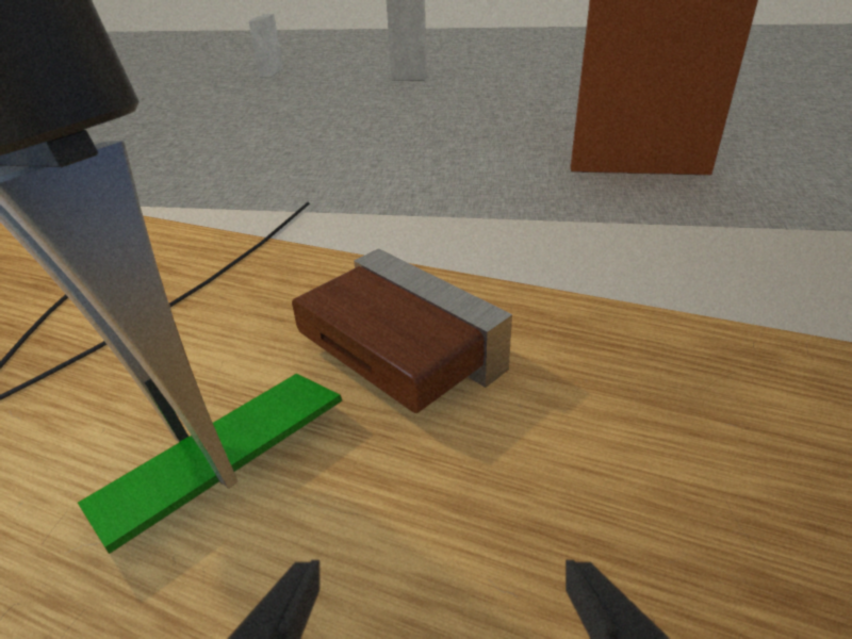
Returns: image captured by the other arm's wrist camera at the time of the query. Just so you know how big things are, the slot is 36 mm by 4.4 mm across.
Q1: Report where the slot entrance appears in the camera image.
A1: (344, 352)
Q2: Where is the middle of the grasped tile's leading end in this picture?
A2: (318, 386)
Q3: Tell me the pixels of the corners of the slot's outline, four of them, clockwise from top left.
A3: (319, 331), (370, 366), (371, 374), (321, 339)
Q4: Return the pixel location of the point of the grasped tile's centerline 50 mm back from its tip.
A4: (215, 450)
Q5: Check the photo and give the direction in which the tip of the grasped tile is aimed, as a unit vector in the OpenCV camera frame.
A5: [0.71, -0.44, 0.56]
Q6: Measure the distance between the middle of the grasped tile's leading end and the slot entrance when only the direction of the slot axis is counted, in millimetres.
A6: 16 mm
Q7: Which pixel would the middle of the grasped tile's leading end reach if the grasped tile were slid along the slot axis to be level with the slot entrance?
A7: (347, 368)
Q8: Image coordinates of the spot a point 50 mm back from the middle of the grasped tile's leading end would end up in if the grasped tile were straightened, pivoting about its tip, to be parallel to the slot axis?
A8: (214, 450)
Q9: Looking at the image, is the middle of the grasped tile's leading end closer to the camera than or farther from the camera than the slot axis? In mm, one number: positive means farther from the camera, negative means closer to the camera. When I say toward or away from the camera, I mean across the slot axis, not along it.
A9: 6
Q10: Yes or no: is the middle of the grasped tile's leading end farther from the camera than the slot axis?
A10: Yes
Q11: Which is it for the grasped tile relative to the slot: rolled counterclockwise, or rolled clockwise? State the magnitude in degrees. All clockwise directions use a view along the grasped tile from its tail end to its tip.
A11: Counterclockwise, 14 degrees
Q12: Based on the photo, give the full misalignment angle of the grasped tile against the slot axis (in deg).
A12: 0 degrees
